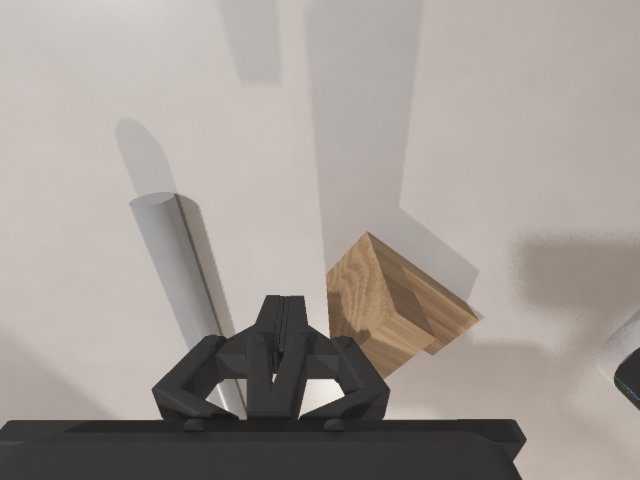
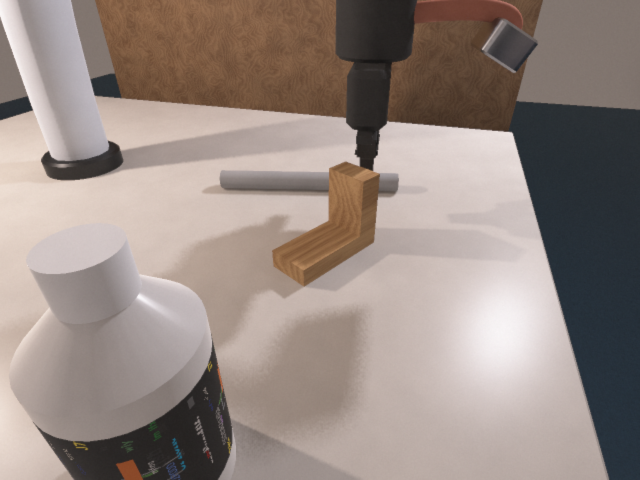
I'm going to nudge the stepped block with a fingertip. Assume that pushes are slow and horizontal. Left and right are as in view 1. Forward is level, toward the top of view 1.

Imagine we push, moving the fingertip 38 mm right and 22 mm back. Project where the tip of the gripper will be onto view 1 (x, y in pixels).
(368, 342)

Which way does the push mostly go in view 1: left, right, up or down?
right

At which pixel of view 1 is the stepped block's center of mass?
(390, 302)

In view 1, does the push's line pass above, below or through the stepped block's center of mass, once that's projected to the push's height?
Below it

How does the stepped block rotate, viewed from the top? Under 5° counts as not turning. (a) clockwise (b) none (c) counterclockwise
c
